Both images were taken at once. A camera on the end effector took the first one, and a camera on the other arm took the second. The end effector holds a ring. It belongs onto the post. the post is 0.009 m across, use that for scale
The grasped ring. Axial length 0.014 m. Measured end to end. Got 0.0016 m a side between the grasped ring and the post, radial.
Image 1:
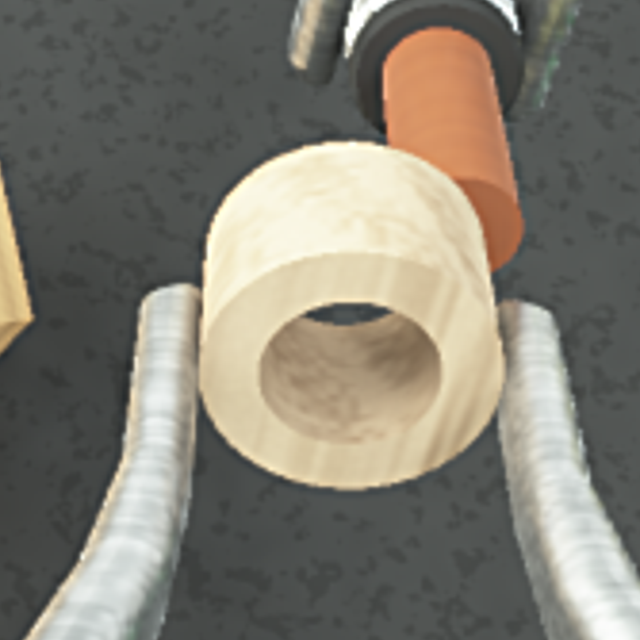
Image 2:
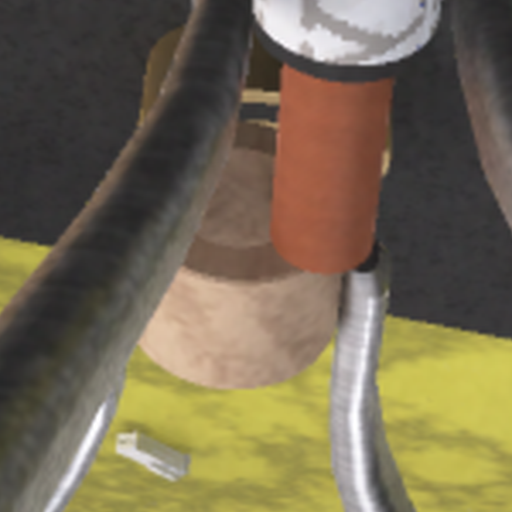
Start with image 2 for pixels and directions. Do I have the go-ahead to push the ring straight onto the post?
Not yet. Shift the ring 7.7 mm right and 3.8 mm toward the camera. Then slide it straight on.
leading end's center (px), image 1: (344, 258)
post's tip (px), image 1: (459, 230)
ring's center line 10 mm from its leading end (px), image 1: (348, 343)
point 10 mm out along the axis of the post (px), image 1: (472, 314)
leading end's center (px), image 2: (237, 195)
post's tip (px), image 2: (321, 234)
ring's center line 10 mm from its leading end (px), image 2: (232, 274)
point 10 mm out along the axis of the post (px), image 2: (313, 313)
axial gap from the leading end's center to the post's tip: 0.2 mm
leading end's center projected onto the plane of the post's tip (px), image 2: (237, 194)
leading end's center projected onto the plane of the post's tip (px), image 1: (344, 257)

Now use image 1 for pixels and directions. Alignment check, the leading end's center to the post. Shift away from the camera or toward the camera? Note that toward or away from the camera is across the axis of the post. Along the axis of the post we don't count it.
toward

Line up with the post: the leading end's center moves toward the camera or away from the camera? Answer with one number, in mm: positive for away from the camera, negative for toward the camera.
-1.4
